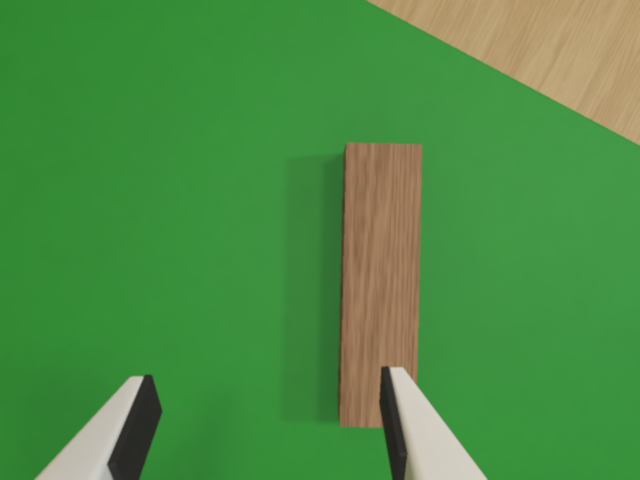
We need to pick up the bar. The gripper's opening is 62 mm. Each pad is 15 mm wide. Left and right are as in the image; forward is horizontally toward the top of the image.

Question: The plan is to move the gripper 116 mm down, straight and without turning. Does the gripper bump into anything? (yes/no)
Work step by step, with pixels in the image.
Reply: Path of the gripper's tip: (269, 388) to (291, 318)
Height above the table: 154 mm to 38 mm
Nothing is in the way.
Answer: no
